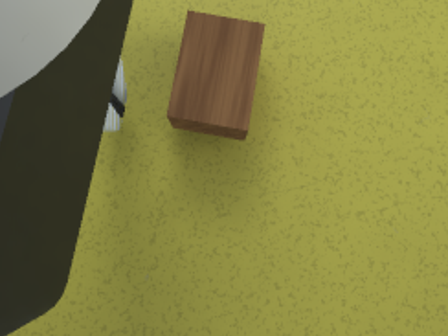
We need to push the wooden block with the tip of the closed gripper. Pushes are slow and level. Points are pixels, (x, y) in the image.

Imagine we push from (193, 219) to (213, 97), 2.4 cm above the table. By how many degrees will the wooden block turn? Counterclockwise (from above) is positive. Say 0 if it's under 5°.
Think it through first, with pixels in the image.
In the image, it goes mostly up.
The center of mass is at (217, 77). Projected to the push's height, it's at (217, 71).
The push's line passes through the center of mass.
Pushing up, through the center of mass, slides it with almost no turn.
Answer: 0
